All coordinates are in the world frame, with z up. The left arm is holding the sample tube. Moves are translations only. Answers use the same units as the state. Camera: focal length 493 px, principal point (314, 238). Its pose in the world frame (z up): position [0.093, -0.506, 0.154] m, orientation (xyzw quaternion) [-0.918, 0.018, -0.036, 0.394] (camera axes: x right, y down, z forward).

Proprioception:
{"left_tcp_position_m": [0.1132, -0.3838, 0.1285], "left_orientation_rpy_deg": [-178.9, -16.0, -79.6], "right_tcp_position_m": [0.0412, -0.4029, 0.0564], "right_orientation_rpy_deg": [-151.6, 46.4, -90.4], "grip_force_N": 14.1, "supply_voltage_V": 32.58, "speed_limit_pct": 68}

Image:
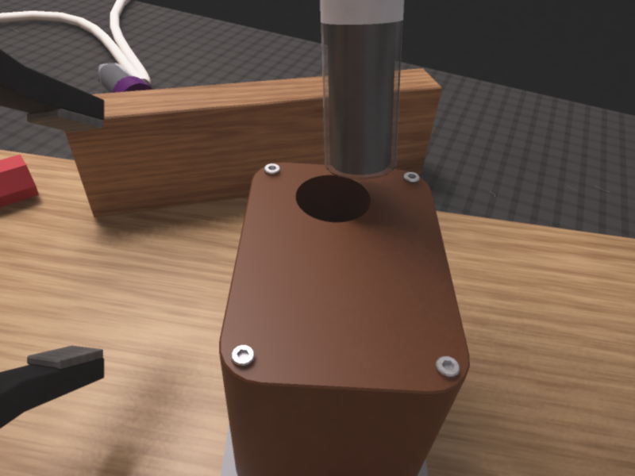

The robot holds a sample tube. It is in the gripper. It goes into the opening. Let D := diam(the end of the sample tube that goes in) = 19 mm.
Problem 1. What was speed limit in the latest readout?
68%

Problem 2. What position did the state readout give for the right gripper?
[0.0412, -0.4029, 0.0564]

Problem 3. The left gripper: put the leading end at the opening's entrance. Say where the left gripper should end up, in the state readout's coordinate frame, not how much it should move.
[0.1065, -0.3850, 0.1193]
